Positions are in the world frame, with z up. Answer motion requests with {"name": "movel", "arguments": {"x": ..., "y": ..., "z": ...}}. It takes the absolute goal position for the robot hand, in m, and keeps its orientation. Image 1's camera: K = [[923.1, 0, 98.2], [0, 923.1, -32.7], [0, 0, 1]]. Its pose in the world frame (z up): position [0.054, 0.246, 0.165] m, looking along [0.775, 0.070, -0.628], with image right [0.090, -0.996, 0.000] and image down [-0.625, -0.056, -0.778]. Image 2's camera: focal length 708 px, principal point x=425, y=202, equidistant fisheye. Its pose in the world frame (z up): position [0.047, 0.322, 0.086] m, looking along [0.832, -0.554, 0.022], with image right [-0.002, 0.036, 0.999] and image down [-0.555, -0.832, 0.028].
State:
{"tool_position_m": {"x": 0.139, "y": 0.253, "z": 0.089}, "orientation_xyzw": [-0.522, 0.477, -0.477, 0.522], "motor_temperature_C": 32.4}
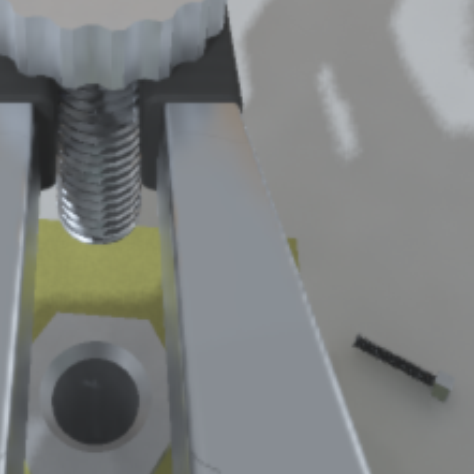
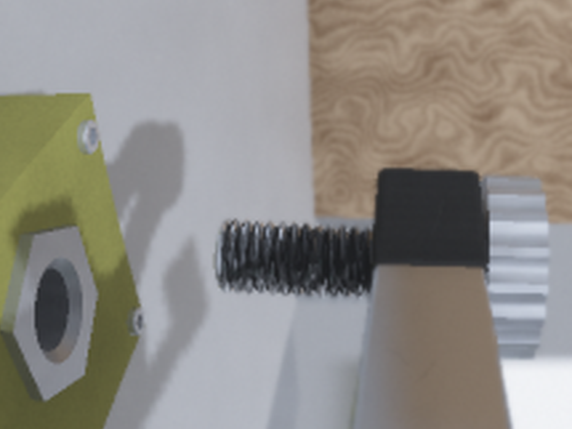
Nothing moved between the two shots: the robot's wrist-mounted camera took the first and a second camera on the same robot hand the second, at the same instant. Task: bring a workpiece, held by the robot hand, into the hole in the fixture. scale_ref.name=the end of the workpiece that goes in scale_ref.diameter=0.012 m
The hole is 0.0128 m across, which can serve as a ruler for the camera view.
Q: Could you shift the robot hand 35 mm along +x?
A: {"name": "movel", "arguments": {"x": 0.174, "y": 0.253, "z": 0.089}}

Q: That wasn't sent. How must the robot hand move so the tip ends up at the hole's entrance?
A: {"name": "movel", "arguments": {"x": 0.124, "y": 0.252, "z": 0.065}}
